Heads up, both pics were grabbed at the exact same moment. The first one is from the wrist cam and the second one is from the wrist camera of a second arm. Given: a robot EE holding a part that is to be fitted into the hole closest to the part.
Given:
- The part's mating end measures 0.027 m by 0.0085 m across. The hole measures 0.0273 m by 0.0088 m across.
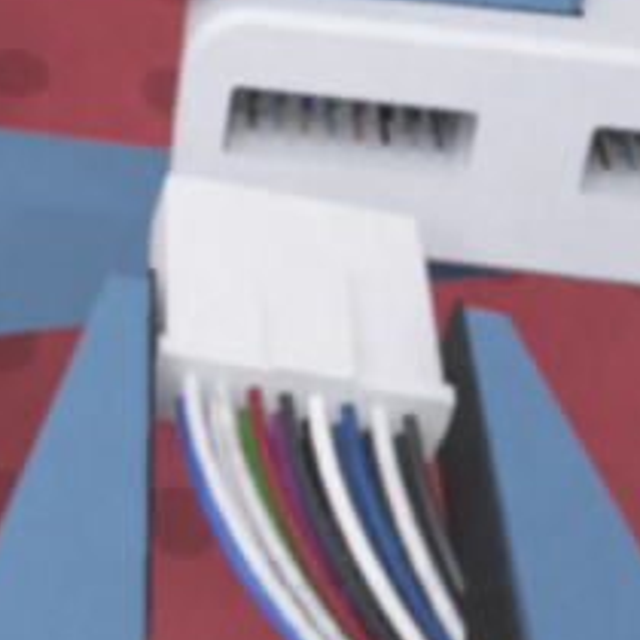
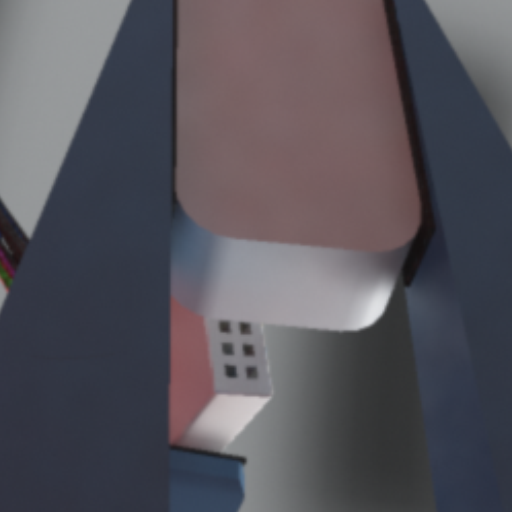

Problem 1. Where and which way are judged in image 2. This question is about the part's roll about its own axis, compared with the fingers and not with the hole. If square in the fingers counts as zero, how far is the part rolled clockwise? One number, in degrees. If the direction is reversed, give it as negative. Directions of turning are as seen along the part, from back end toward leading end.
6
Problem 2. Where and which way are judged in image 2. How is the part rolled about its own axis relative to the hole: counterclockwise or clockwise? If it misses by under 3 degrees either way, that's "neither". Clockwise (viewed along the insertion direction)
clockwise
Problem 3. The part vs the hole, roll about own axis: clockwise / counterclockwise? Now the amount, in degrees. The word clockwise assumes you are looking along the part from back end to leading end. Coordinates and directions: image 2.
clockwise, 7 degrees
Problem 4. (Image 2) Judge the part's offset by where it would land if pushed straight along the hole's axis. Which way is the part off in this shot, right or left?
It's off to the left.
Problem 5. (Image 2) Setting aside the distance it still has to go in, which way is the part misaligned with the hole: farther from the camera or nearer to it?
Nearer
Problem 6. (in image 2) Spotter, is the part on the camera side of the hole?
Yes
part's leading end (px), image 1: [283, 223]
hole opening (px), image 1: [348, 133]
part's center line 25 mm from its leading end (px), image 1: [295, 402]
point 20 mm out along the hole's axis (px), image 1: [359, 225]
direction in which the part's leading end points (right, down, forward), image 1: [0.08, -0.63, 0.77]
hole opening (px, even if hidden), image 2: [277, 200]
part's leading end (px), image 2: [230, 296]
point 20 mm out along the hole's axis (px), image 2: [254, 281]
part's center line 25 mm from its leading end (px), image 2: [175, 371]
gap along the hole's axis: 13.4 mm
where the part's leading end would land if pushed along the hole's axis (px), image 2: [244, 241]
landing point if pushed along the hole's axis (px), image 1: [281, 162]
